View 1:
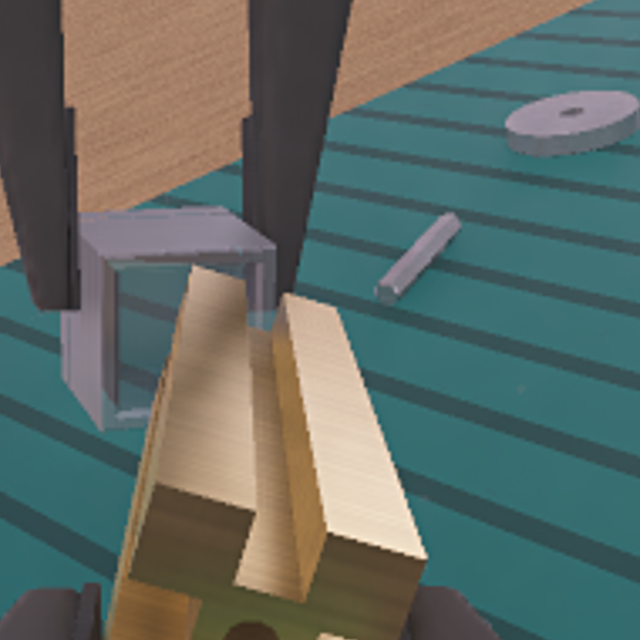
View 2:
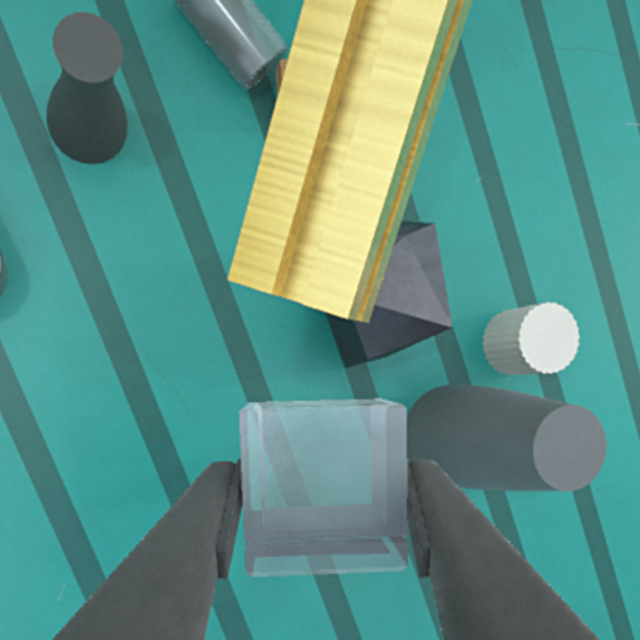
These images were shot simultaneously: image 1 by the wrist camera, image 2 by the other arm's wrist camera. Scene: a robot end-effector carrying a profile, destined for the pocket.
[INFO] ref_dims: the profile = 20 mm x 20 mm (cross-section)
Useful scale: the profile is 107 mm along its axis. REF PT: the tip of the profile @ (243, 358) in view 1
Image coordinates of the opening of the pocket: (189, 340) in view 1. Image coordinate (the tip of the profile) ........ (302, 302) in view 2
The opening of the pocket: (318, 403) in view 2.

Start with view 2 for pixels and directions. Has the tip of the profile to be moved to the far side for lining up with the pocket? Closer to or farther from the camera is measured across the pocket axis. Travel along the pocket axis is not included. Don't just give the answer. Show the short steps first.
View 2: leading end at (302, 302), pocket at (318, 403)
View 1: leading end at (243, 358), pocket at (189, 340)
Let g be the gap along the axis, d the offset away from view 2's camera, and s the offset to the right in view 2
s ≈ -2.3 mm
In view 2 it looks 16.9 mm out along the axis: 1.0 g + 0.05 d = 16.9
In view 1 it looks 3.5 mm across the axis (right is positive): -0.72 d - 0.69 s = 3.5
Solving: g = 17.0 mm, d = -2.7 mm
=> yes

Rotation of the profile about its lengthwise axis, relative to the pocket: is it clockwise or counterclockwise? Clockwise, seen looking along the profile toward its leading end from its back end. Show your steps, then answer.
Across its leading end, its midline runs from (248, 285) to (358, 320)
Matched to the pocket, that would run from (244, 284) to (359, 320)
So it's rolled about 16° clockwise
=> clockwise

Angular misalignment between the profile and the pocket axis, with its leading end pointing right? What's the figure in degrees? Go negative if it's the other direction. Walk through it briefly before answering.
Leading end at (302, 302)
30 mm back along its center line: (358, 117)
If it were straight, that would be at (297, 114)
The difference has a component of 60.2 px right
At about 6.25 px/mm, that's 60.2 / 6.25 = 9.6 mm
Its back end leans asin(9.6 / 30) = 19° that way, so its leading end points left
=> -19

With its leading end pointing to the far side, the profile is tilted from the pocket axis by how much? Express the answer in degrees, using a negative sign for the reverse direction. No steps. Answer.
6

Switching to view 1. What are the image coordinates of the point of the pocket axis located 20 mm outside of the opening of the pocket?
(232, 384)

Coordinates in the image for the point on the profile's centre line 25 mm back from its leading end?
(244, 398)

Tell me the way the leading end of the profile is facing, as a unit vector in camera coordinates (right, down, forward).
[0.00, -0.34, 0.94]

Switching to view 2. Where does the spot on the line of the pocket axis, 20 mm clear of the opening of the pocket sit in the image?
(315, 286)

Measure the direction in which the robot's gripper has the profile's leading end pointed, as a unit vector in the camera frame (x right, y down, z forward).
[-0.30, 0.93, 0.22]

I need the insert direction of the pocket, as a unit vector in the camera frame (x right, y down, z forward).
[0.03, 0.99, 0.13]

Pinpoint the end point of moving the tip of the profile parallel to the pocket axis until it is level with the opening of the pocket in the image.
(305, 404)

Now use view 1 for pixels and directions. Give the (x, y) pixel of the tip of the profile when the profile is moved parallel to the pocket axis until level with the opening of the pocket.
(205, 322)
